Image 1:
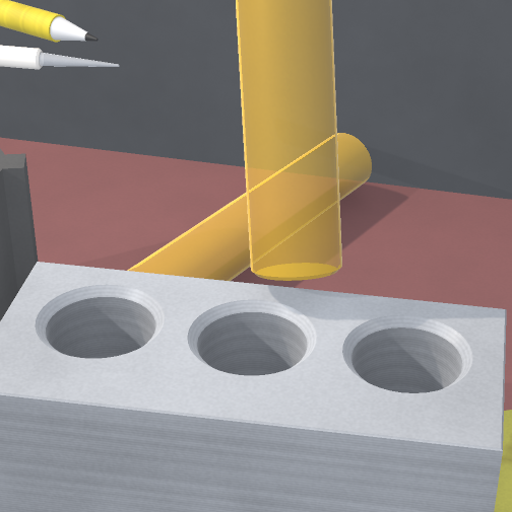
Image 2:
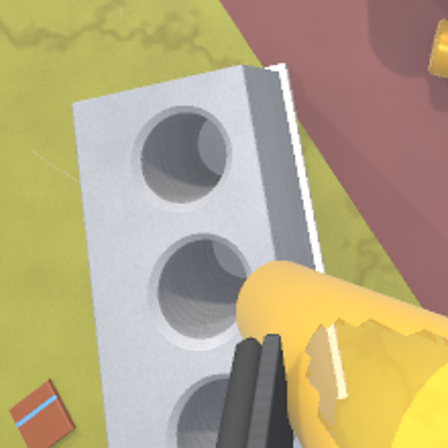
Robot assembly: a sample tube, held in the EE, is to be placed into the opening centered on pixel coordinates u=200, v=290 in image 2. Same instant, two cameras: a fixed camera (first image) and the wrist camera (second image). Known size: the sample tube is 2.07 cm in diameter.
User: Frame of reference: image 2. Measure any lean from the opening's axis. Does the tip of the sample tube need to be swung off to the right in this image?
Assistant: Yes.
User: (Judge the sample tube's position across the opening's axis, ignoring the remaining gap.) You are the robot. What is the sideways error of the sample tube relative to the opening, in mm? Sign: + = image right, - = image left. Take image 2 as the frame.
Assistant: +21.0 mm
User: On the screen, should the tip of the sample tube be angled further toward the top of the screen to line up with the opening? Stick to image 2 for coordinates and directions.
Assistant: Yes
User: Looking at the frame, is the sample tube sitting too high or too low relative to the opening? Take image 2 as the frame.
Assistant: Too low
